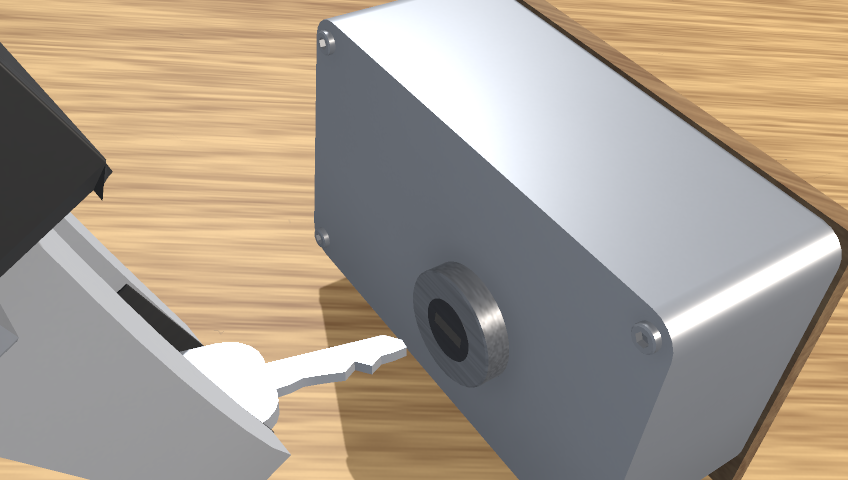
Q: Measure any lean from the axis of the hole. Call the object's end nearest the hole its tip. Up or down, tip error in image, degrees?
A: Down 11°
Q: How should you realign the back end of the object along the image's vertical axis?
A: Tilt it down
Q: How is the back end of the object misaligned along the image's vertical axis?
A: Tilted up
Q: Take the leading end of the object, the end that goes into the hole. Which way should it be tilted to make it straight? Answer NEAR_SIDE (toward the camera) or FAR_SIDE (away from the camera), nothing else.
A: FAR_SIDE
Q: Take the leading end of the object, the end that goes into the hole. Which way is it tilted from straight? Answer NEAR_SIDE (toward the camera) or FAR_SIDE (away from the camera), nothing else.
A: NEAR_SIDE
